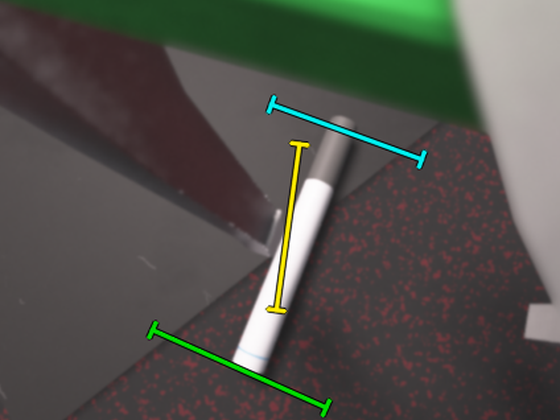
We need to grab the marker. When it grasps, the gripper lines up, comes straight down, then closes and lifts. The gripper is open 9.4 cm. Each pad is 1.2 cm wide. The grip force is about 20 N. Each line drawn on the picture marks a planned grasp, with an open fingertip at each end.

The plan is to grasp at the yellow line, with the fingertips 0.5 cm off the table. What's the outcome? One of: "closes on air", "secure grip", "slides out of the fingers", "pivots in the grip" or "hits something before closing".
hits something before closing
